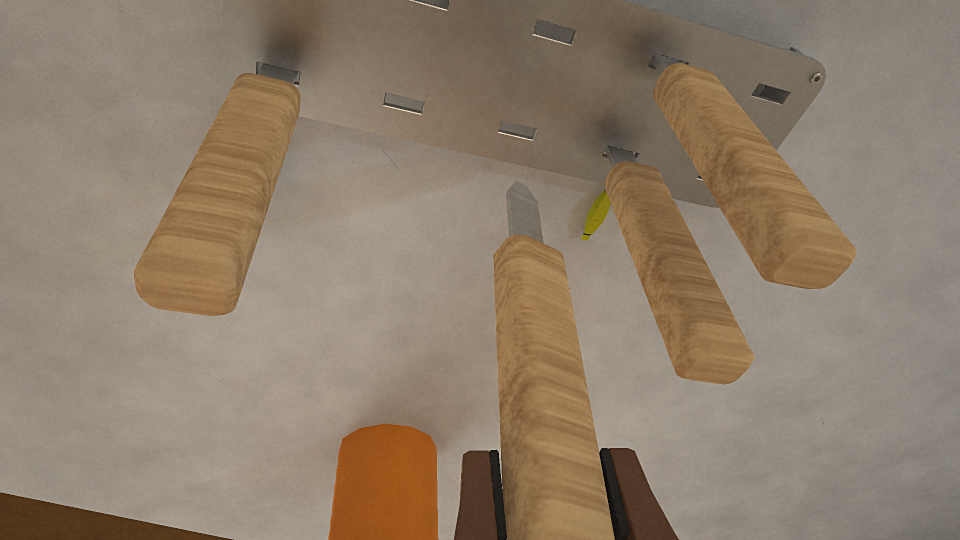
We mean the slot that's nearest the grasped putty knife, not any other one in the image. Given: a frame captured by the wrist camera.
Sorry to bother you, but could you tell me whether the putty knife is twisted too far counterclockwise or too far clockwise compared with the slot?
Clockwise

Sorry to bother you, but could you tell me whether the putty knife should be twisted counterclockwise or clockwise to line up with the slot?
Counterclockwise

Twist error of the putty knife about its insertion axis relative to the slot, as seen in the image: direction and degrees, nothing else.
clockwise 13°

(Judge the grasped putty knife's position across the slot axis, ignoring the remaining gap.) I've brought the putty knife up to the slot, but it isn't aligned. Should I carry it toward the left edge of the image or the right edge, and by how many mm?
The right edge, 3 mm

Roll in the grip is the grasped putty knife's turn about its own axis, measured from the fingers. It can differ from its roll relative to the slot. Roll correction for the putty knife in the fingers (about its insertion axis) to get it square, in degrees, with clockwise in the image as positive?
-25°

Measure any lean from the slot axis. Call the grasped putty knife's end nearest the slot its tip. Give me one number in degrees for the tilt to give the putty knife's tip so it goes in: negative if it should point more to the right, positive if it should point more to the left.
+3°

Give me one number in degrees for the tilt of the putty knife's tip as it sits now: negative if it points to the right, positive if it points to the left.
-3°

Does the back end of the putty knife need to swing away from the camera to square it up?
Yes

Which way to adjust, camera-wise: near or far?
Near.

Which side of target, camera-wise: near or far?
Far.
